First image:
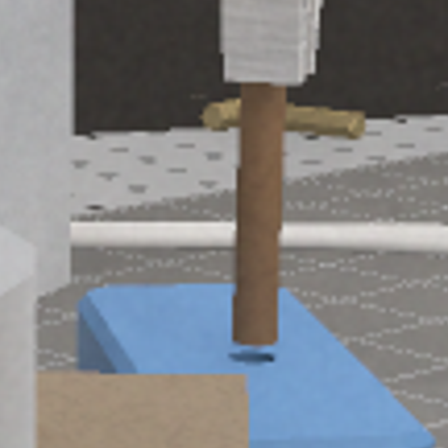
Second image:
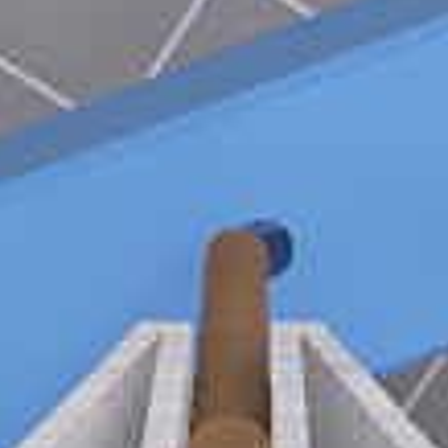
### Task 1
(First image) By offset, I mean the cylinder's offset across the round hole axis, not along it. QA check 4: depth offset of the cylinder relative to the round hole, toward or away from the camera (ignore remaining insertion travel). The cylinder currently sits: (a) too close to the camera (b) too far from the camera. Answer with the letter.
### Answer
b
